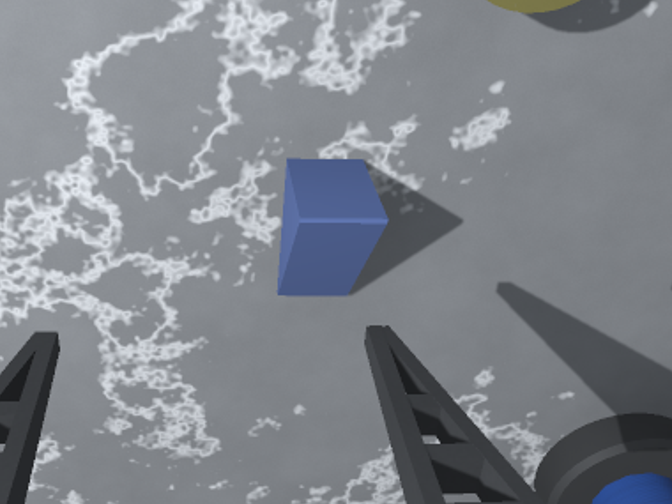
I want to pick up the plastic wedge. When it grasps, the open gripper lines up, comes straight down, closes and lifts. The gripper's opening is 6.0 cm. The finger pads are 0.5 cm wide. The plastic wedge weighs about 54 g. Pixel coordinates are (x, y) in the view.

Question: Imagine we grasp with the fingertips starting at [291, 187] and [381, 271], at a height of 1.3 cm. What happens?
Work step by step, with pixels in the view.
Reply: Way in: a finger hits the plastic wedge at [299, 223].
Answer: A finger hits the plastic wedge on the way in.
